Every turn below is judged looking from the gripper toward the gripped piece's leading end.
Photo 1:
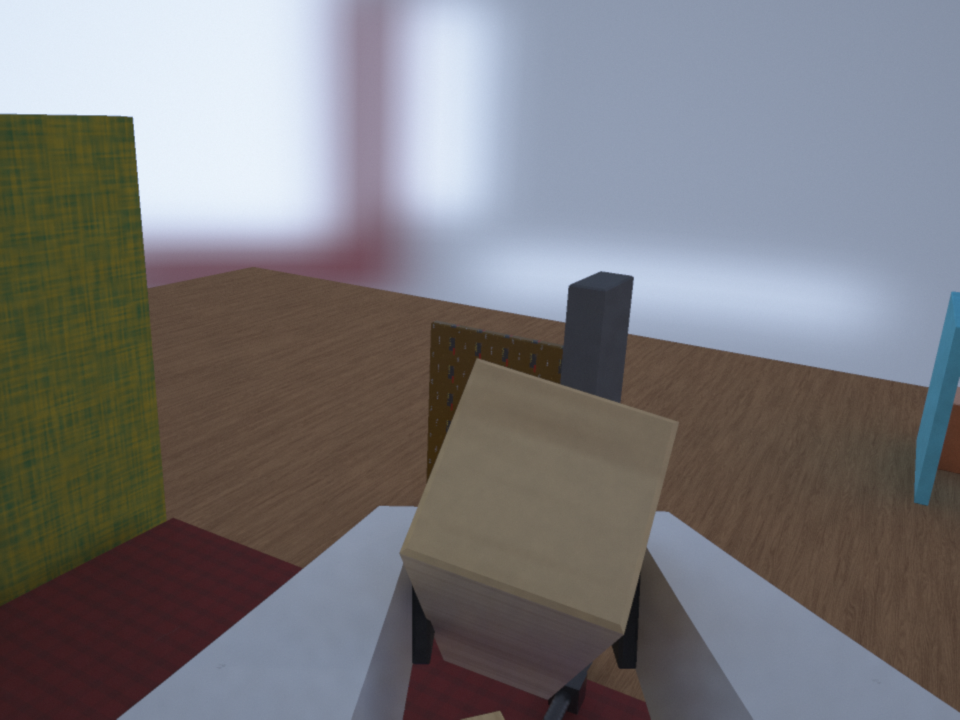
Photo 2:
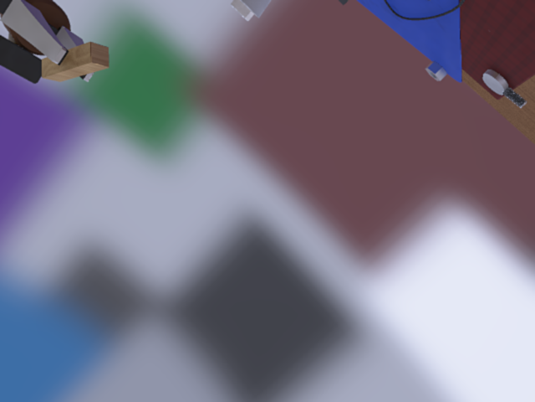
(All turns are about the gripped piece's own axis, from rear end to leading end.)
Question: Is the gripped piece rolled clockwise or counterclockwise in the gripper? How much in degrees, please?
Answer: 18 degrees clockwise
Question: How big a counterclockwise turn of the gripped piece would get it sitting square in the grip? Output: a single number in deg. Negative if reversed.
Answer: 18
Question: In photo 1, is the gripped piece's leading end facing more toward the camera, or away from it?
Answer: away
